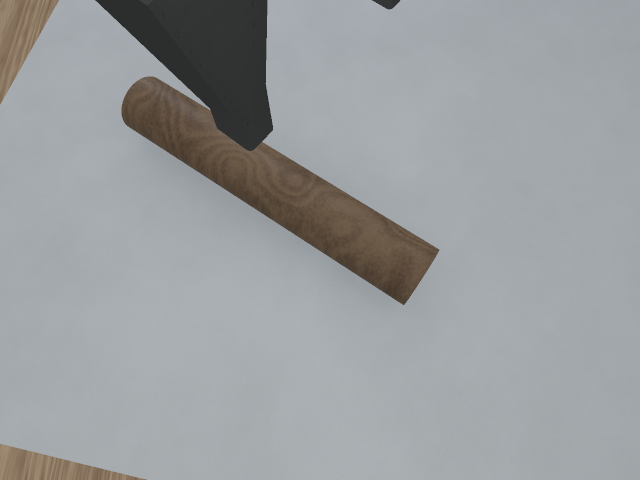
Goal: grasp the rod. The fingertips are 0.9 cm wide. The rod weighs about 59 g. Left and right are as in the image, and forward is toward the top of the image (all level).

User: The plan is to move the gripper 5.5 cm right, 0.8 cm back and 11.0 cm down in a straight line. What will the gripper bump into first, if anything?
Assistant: The rod
